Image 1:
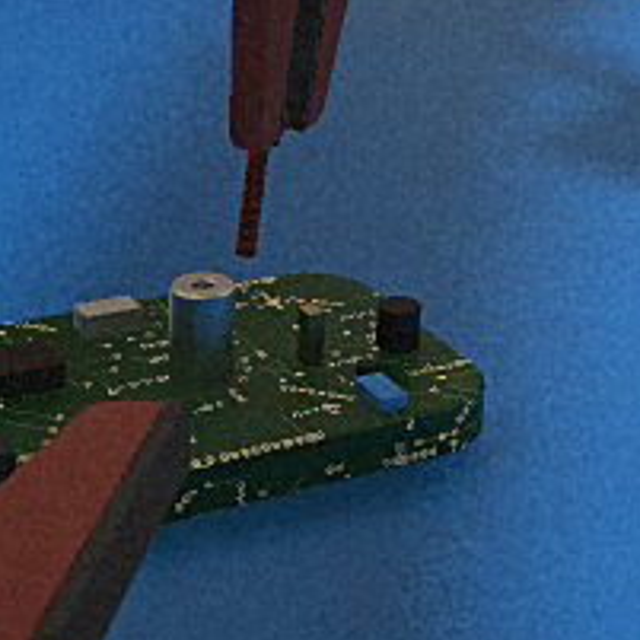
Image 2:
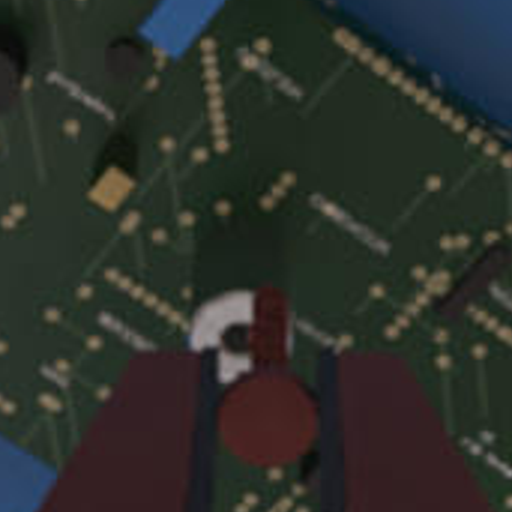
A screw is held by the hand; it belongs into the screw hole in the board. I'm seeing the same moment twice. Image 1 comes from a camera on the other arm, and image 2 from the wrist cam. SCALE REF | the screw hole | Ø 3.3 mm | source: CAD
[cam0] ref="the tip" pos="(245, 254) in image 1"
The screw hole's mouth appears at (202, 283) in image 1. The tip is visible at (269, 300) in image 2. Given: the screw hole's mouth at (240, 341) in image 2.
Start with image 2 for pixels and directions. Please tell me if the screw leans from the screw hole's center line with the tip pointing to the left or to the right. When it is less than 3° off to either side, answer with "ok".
ok
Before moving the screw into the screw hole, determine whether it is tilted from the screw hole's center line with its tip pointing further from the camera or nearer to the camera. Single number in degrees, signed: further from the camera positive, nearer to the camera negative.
+5
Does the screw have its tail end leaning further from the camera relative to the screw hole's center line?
no
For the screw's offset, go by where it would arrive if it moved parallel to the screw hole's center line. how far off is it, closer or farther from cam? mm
closer, 8 mm
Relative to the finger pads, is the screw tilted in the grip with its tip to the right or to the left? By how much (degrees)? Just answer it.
0°
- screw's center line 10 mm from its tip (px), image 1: (253, 188)
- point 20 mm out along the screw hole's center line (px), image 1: (205, 151)
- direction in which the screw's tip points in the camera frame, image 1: [-0.17, 0.95, 0.27]
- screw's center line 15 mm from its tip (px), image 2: (268, 382)
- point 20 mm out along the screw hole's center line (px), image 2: (241, 474)
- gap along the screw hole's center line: 7 mm
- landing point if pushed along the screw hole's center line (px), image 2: (267, 261)
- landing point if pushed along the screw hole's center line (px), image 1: (244, 299)
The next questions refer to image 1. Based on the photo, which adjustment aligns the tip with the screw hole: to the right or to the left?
left
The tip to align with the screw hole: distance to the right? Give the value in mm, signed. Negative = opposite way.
-6
